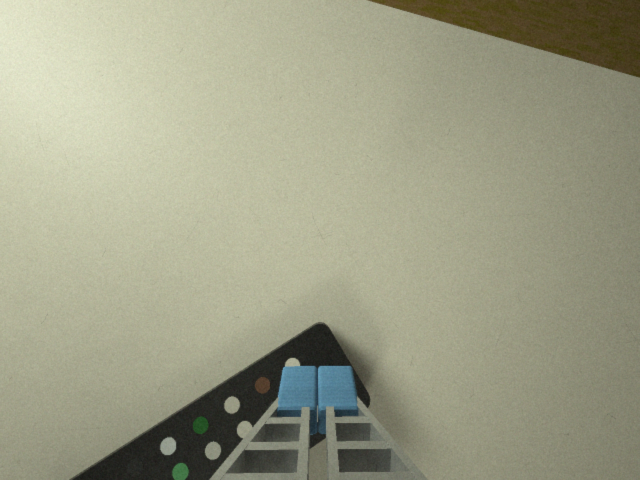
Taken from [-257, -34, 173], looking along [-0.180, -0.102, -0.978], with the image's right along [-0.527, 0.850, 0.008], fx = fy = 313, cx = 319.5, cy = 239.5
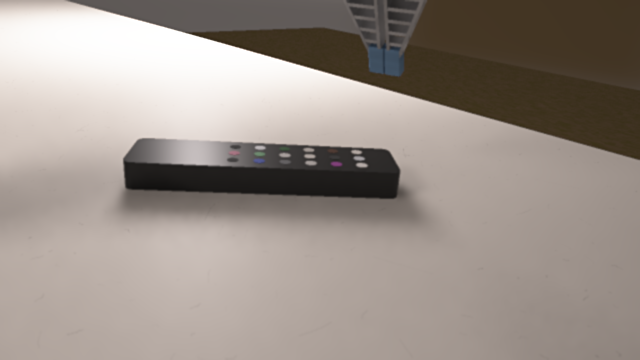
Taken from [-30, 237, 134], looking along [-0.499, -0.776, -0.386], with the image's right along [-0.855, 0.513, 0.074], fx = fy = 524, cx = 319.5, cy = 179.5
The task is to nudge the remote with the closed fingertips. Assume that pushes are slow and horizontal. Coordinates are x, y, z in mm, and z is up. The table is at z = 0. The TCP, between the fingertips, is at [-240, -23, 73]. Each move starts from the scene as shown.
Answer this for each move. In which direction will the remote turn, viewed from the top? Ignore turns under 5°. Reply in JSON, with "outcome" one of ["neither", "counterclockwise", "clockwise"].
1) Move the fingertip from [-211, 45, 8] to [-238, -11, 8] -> {"outcome": "counterclockwise"}
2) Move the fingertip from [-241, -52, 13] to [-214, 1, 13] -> {"outcome": "clockwise"}
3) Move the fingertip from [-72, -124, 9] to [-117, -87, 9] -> {"outcome": "neither"}
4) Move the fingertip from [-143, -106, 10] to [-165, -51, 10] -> {"outcome": "counterclockwise"}
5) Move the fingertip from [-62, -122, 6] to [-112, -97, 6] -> {"outcome": "neither"}
